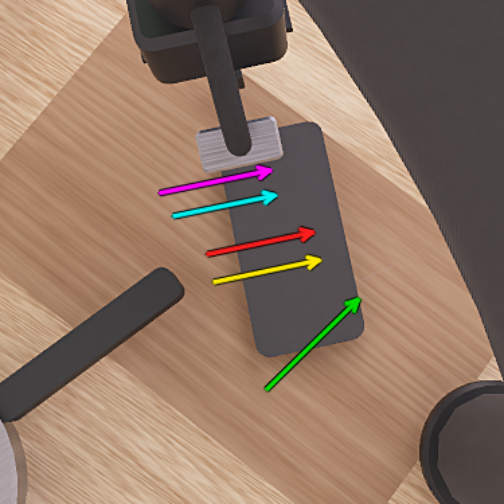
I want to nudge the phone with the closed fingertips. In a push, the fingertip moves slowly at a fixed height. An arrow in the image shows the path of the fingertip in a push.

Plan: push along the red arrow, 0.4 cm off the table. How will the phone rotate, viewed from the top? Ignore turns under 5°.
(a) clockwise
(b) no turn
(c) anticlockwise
b

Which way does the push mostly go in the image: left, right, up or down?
right

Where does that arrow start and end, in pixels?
From (208, 254) to (312, 232)
